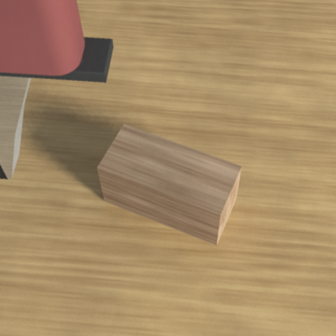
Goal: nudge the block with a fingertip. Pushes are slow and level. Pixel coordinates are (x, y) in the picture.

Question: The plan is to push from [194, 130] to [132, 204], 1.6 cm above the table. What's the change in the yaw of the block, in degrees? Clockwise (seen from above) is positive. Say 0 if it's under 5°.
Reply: -37
